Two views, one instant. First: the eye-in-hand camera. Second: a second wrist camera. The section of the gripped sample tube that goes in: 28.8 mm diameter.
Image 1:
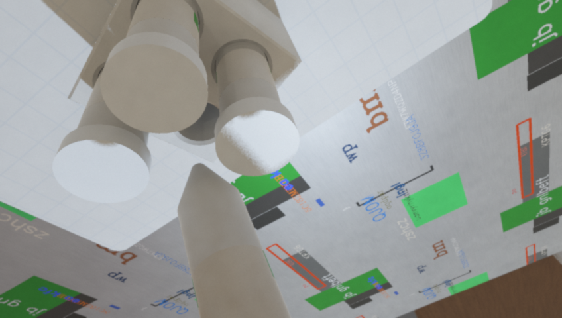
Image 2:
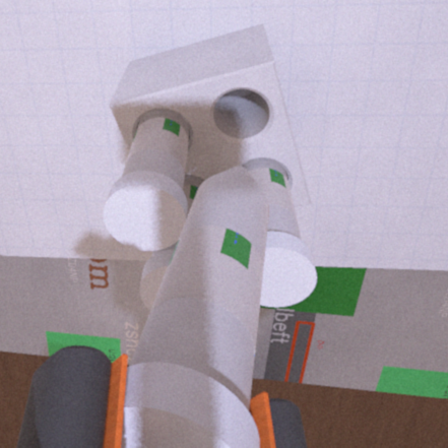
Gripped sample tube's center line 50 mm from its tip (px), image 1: (223, 249)
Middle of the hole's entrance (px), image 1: (199, 124)
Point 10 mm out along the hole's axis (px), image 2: (242, 125)
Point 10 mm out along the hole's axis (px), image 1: (199, 134)
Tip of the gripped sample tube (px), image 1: (198, 168)
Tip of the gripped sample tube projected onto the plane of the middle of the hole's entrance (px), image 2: (236, 123)
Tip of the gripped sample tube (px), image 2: (239, 173)
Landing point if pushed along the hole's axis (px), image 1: (198, 117)
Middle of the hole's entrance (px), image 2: (241, 116)
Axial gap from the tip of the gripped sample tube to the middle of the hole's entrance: 44.6 mm

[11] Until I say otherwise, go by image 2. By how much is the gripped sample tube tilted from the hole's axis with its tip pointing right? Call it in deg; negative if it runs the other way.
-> +8.6

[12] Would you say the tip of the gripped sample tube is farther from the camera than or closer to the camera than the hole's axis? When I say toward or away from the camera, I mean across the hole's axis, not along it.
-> Farther

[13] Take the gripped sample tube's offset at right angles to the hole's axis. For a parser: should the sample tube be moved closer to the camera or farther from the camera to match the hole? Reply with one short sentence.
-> It should be moved closer to the camera.

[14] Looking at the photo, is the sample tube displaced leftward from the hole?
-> Yes

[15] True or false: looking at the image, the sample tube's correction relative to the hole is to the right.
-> True

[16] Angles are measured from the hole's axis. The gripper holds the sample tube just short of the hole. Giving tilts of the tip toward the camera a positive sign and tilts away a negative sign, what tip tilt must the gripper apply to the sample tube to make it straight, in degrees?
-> +7.2°

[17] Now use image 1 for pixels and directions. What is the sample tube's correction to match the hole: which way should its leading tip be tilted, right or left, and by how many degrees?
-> Right, 11.1 degrees

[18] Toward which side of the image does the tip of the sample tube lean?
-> Left
